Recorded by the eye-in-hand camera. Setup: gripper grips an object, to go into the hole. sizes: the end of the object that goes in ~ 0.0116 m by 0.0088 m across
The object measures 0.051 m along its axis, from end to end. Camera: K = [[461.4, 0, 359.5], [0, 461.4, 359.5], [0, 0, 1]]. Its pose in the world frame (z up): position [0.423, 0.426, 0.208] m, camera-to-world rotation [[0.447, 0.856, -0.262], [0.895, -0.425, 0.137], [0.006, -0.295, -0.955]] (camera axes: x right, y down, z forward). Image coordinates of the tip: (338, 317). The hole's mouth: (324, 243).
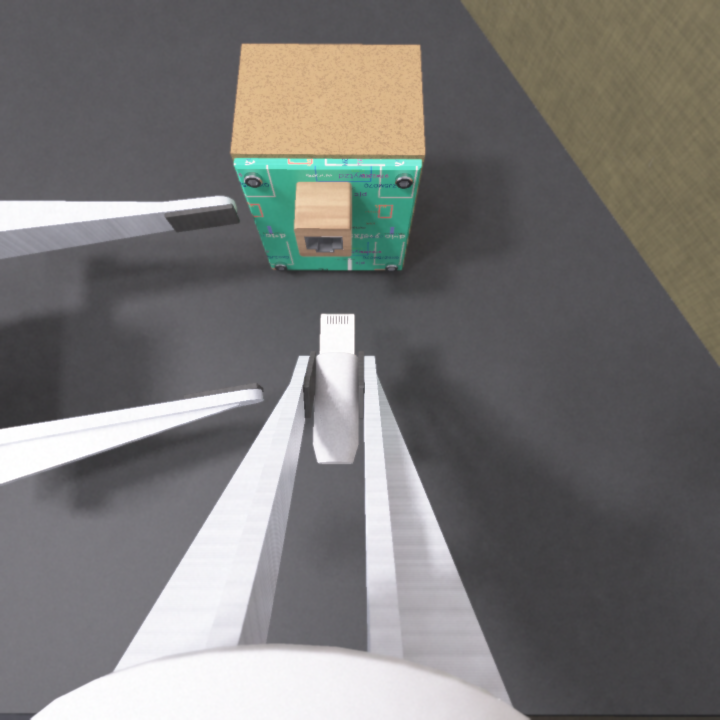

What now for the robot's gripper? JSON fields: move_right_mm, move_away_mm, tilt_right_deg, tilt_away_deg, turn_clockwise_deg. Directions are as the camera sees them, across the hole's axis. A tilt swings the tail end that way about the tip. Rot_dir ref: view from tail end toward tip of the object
{"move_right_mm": -5.7, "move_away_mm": -7.2, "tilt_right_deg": 0, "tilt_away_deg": 0, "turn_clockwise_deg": 0}
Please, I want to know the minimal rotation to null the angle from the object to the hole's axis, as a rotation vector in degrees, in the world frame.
[0, 0, 0]
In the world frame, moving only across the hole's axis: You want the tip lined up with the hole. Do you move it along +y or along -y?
-y
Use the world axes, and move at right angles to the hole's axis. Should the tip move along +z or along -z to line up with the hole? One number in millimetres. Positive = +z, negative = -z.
7.5
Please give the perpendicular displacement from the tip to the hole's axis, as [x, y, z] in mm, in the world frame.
[-2.3, -4.7, 7.5]
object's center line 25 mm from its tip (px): (336, 385)
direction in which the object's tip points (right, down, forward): [0.00, -0.96, 0.30]
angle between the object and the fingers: 46.3°
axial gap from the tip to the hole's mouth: 25.9 mm
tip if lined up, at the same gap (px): (322, 309)
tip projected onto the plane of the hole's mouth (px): (339, 253)
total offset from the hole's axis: 9.1 mm
